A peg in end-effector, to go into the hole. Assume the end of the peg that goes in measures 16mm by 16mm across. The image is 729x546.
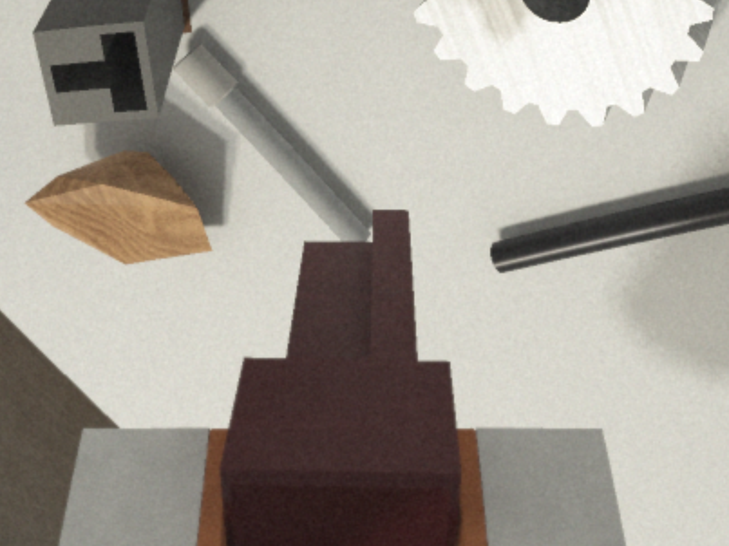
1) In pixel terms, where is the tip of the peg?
[355, 256]
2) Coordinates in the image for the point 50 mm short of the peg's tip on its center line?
[346, 438]
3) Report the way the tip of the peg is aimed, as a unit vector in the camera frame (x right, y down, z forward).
[0.03, -0.62, 0.79]
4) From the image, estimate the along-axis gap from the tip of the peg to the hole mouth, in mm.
43 mm
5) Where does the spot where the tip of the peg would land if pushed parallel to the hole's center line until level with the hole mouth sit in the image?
[354, 116]
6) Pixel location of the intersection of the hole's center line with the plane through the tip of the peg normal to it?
[45, 208]
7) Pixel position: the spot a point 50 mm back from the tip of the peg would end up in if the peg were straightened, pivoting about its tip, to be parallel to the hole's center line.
[358, 511]
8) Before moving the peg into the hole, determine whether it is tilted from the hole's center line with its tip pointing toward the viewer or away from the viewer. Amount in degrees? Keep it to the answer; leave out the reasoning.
Away, 13 degrees
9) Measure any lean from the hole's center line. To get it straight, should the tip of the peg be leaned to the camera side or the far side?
Lean it 13° to the camera side.
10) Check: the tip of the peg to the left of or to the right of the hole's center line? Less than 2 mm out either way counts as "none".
Right
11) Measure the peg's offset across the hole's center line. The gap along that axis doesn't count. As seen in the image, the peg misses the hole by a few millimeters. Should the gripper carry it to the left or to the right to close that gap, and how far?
To the left, 49 mm
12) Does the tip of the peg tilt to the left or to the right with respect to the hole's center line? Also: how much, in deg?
Right, 5 degrees
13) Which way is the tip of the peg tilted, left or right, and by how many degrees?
Right, 5 degrees
